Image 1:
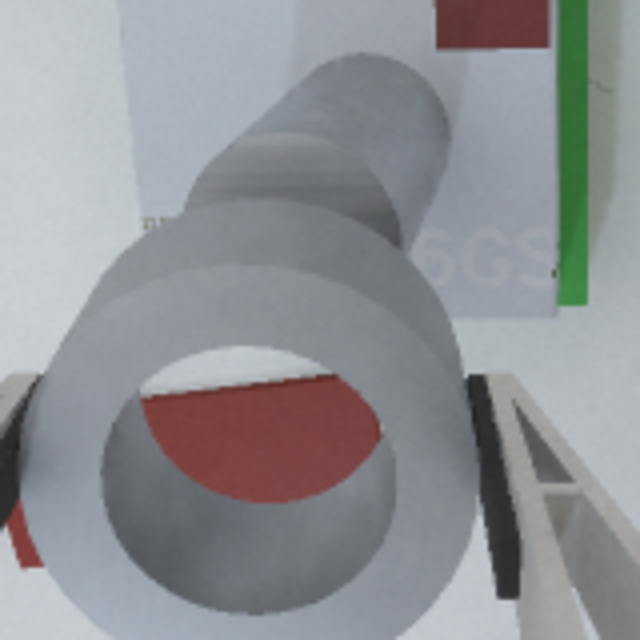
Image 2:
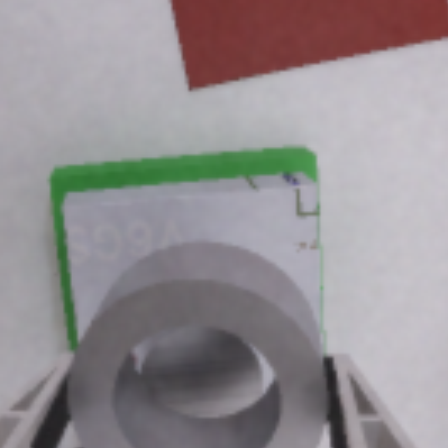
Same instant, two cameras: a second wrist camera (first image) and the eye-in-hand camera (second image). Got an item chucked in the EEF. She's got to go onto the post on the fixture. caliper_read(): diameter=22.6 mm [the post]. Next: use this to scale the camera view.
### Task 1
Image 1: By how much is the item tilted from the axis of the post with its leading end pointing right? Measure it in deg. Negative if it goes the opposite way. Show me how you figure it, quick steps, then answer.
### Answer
Leading end at (266, 389)
10 mm back along its center line: (258, 434)
If it were straight, that would be at (240, 435)
The difference has a component of 18.1 px right
At about 11.14 px/mm, that's 18.1 / 11.14 = 1.6 mm
Its tail end leans asin(1.6 / 10) = 9° that way, so its leading end points left
=> -9

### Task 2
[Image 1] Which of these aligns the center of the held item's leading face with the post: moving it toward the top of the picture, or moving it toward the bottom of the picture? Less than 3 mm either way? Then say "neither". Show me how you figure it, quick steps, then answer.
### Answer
Leading end at (266, 389), post at (290, 244)
Gap along the axis ≈ 11.3 mm
Pushed straight on, it lands at (291, 346)
Its miss has a component of 101.8 px toward the bottom of the picture
Scale that way ≈ 9.4 px/mm
Offset = 101.8 / 9.4 = 10.8 mm
=> Up
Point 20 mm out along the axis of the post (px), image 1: (240, 313)
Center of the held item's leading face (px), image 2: (205, 351)
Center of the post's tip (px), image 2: (200, 385)
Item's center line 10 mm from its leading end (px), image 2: (201, 376)
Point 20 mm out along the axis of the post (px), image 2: (212, 435)
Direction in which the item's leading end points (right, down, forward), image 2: [0.00, -0.24, 0.97]
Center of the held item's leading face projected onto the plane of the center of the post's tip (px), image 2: (199, 328)
